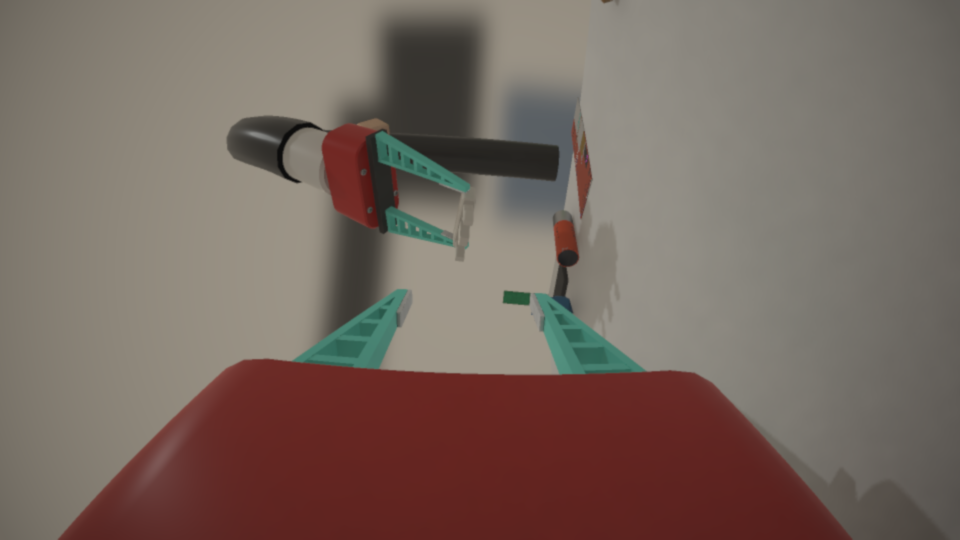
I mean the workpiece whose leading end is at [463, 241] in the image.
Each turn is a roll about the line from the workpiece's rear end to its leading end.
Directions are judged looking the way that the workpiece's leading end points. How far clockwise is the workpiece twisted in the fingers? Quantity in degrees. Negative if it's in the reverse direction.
-10
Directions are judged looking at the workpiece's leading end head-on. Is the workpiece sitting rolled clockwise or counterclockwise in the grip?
clockwise
